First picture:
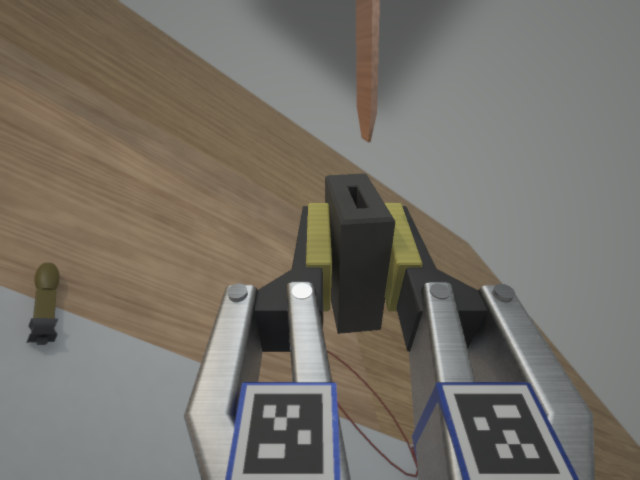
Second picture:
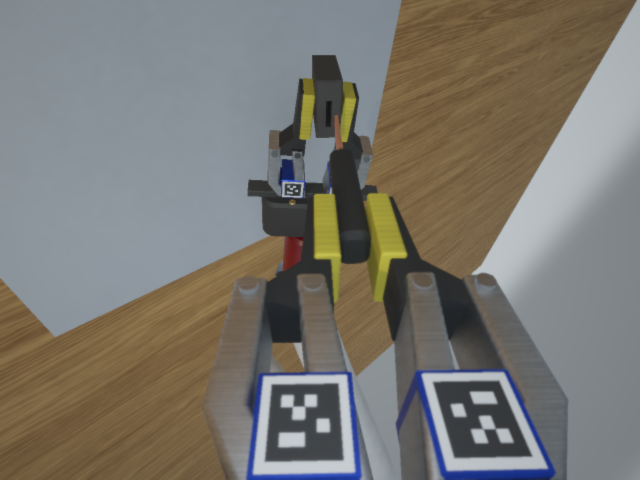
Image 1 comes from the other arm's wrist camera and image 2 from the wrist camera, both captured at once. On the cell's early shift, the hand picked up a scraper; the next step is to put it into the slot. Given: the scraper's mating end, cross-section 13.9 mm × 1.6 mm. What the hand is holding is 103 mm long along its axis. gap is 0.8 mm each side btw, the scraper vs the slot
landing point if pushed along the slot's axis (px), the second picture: (332, 109)
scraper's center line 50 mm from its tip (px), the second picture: (342, 168)
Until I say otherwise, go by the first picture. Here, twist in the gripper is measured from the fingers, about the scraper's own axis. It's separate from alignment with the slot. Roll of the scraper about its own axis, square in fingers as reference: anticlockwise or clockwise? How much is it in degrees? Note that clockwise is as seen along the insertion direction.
anticlockwise, 3°
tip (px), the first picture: (366, 140)
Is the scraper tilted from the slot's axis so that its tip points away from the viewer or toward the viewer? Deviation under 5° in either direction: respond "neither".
neither
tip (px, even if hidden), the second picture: (335, 122)
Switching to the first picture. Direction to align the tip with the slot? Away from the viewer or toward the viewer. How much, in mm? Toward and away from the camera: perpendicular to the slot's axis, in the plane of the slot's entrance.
toward, 3 mm
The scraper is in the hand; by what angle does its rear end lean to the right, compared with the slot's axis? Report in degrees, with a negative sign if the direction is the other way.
-4
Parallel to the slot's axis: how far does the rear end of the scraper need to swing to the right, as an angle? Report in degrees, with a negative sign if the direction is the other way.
4
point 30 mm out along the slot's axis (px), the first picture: (363, 86)
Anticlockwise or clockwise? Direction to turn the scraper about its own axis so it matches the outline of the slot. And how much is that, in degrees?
clockwise, 3°
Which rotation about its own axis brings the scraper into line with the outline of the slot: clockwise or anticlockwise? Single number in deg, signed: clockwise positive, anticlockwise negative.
3
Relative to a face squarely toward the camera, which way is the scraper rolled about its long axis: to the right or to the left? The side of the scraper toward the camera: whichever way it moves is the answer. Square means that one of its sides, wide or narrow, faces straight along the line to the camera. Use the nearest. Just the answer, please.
right
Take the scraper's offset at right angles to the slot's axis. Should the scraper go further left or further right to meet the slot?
left
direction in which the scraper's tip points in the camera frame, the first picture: [0.06, 0.87, 0.48]
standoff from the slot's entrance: 16 mm
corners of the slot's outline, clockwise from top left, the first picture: (347, 186), (357, 185), (368, 207), (357, 208)
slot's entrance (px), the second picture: (328, 114)
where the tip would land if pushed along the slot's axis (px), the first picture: (362, 191)
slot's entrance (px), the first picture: (357, 196)
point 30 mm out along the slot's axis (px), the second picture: (333, 141)
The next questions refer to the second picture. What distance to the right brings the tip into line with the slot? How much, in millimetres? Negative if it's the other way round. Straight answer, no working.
-3
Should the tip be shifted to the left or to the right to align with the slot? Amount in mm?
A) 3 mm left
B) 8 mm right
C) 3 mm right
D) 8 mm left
A
